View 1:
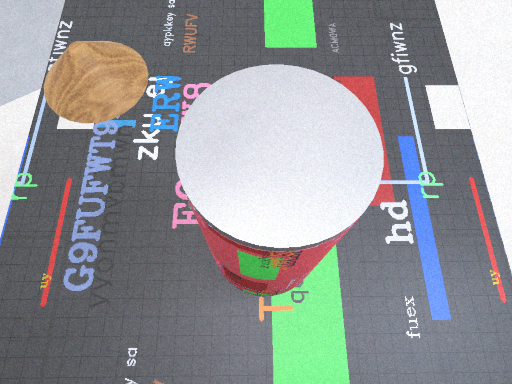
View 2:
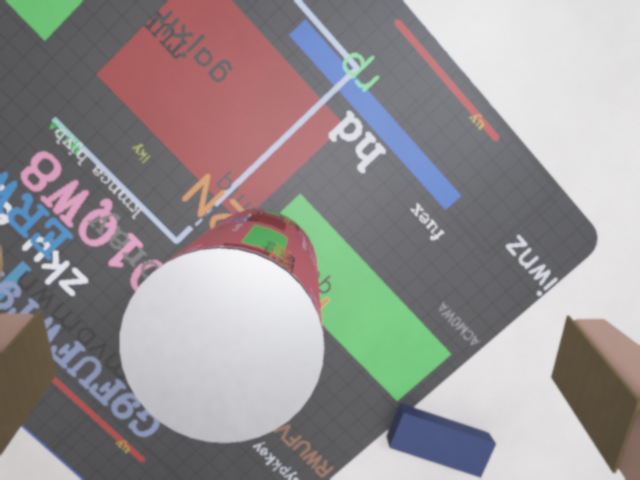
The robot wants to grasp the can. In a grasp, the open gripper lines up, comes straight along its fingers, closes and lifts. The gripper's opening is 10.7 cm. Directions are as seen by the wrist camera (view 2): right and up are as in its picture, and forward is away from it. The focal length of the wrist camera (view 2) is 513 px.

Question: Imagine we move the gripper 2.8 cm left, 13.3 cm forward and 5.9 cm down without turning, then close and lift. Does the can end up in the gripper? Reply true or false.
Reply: false

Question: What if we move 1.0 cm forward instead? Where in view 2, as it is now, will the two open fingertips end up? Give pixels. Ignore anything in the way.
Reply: [74, 335] and [537, 339]

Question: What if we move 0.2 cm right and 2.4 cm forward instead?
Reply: [107, 324] and [522, 327]
